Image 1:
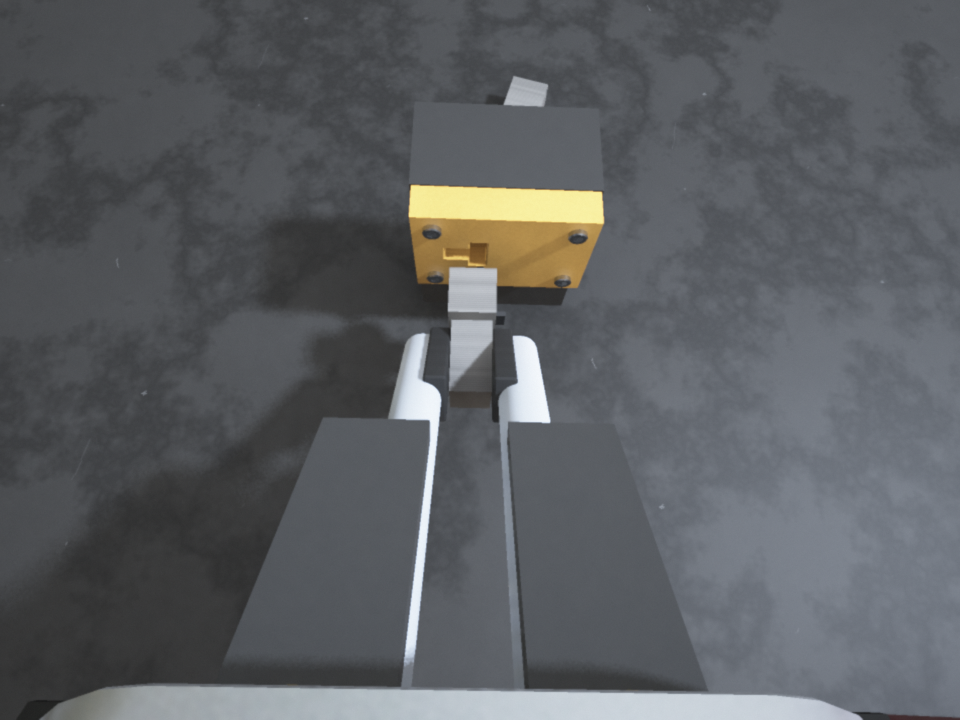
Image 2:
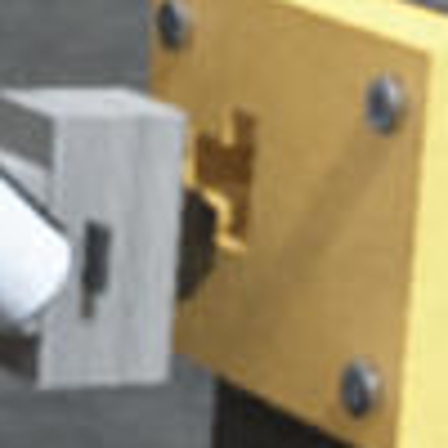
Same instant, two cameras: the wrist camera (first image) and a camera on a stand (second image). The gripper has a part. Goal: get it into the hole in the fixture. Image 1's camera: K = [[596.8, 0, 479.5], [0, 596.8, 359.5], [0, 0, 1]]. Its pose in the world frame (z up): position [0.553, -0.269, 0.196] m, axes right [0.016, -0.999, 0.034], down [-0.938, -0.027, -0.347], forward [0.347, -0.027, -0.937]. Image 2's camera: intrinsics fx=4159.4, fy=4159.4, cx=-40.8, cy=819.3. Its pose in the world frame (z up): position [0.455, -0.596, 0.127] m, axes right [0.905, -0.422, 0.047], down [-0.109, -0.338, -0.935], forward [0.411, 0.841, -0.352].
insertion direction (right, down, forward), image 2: [0.91, -0.11, 0.41]
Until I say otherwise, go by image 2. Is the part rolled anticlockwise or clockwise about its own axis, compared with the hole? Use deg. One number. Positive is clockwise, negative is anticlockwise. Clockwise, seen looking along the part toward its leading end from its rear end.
-0.7
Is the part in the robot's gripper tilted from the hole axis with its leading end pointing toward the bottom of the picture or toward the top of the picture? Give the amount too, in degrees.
down, 0.9 degrees
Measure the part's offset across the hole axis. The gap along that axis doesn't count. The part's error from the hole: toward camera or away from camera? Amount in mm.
Toward camera, 1.0 mm.
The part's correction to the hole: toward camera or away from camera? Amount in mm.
Away from camera, 1.0 mm.
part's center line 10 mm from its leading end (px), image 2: (104, 236)
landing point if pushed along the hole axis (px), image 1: (473, 263)
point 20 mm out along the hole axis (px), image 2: (20, 182)
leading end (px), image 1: (473, 271)
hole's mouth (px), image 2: (219, 172)
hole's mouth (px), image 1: (465, 254)
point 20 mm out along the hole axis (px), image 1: (463, 320)
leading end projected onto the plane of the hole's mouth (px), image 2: (227, 231)
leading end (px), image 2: (203, 232)
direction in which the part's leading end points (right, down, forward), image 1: [0.02, -0.93, 0.36]
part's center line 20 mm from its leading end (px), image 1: (471, 335)
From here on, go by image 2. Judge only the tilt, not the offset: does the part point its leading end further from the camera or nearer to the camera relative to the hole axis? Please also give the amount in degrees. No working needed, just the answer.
further, 0.2 degrees
